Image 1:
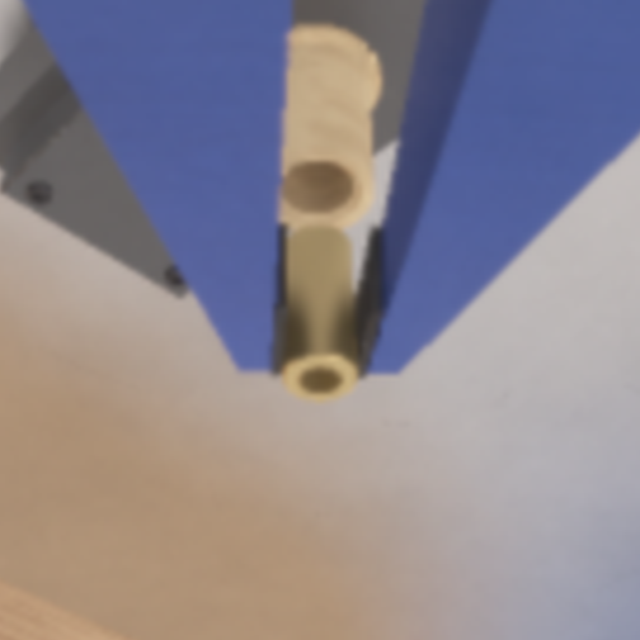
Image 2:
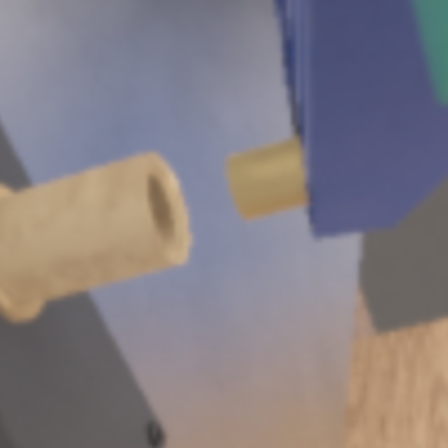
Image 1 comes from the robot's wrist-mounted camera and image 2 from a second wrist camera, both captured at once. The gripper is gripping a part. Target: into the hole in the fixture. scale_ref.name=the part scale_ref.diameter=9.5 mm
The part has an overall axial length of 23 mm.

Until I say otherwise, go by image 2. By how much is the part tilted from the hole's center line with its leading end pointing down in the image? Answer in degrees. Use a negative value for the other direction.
0

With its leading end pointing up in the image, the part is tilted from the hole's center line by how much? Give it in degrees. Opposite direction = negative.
0
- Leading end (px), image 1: [318, 248]
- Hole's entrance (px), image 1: [317, 193]
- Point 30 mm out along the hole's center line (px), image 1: [319, 355]
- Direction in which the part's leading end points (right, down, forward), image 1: [0.00, -0.84, 0.54]
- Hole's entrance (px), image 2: [166, 208]
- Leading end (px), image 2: [238, 187]
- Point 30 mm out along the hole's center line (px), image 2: [368, 153]
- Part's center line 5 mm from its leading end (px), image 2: [272, 178]
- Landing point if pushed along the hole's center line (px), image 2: [166, 208]
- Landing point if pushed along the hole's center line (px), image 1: [317, 193]

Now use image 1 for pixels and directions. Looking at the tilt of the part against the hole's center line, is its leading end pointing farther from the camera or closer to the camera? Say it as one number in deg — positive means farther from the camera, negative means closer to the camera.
0
